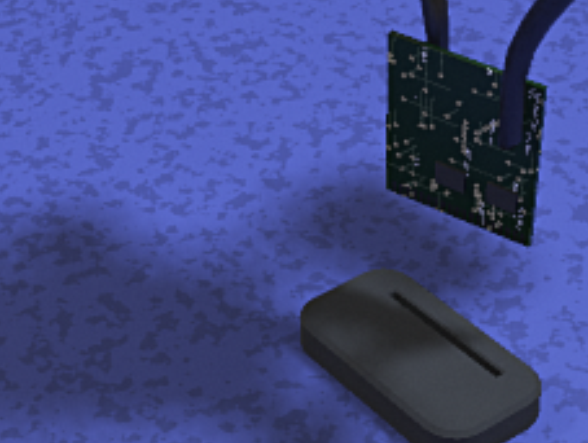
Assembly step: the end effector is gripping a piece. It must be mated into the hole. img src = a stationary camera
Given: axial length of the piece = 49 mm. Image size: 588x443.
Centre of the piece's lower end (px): (457, 216)
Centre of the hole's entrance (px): (444, 331)
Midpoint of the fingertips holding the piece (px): (471, 123)
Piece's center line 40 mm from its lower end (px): (464, 88)
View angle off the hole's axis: 50 deg
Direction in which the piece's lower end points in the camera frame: [0.03, 0.75, 0.66]
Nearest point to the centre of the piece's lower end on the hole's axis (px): (448, 234)
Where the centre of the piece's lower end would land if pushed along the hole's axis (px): (452, 313)
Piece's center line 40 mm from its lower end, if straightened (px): (463, 78)
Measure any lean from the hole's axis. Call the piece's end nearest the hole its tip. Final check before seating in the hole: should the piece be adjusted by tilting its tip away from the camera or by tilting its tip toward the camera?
It should be adjusted by tilting its tip 6° toward the camera.
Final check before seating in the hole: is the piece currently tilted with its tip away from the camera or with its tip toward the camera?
It is tilted with its tip 6° away from the camera.
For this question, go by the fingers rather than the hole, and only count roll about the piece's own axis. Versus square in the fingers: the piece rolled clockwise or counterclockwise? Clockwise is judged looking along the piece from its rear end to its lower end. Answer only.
Counterclockwise
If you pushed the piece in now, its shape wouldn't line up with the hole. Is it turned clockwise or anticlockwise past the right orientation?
It's turned anticlockwise past it.
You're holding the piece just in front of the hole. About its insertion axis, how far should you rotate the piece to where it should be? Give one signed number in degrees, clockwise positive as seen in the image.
+19°
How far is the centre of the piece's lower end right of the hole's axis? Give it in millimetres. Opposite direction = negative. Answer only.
2.0
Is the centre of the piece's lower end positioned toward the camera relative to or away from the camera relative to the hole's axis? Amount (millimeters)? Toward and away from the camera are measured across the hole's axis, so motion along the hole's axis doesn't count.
Away, 7.4 mm
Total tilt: 6 deg
